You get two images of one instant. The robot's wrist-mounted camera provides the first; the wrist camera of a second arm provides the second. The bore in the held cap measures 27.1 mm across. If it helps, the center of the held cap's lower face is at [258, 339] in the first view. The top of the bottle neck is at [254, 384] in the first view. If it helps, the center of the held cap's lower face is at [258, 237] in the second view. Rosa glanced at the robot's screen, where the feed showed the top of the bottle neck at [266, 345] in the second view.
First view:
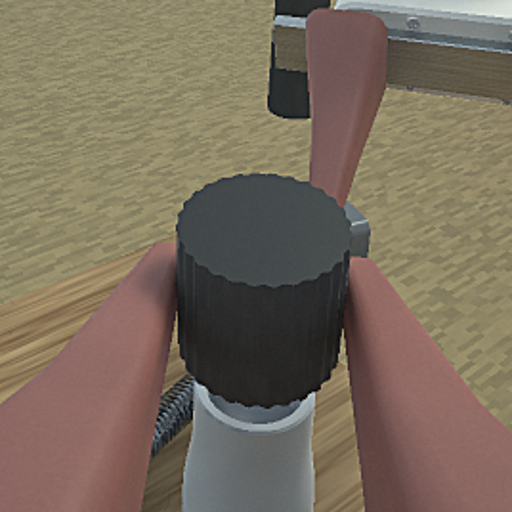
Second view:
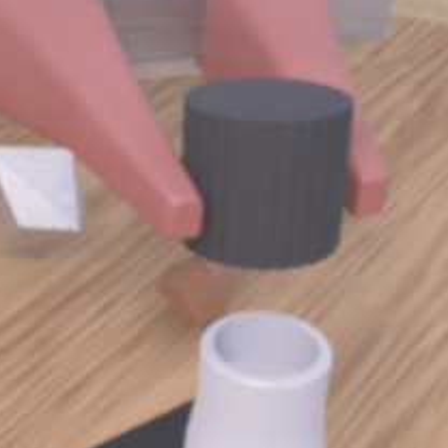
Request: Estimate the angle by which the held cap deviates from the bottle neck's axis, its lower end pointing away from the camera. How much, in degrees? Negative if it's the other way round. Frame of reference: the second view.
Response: -6
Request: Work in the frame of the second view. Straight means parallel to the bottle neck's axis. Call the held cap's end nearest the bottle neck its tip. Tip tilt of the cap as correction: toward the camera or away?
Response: As correction, the tip should be tilted 6° away from the camera.
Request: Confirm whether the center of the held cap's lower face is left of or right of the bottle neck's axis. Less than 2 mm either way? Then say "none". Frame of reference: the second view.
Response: left
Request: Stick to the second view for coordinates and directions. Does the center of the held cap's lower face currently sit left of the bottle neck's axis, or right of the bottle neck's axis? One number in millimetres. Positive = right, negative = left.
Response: -3.8
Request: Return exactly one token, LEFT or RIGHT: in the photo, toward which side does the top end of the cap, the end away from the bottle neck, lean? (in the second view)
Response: LEFT
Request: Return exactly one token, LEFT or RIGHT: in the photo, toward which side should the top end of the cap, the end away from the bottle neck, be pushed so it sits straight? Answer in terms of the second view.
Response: RIGHT
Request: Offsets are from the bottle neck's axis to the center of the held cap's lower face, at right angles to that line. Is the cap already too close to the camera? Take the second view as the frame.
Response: No
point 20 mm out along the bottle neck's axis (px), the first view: [259, 306]
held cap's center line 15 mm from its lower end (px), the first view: [261, 279]
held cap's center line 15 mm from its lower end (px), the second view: [263, 164]
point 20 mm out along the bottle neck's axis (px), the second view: [276, 258]
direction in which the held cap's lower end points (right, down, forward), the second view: [0.03, 0.90, 0.44]
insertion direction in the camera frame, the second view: [0.02, 0.84, 0.54]
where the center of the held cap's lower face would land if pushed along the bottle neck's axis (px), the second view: [249, 320]
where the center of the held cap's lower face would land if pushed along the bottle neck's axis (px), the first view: [253, 418]
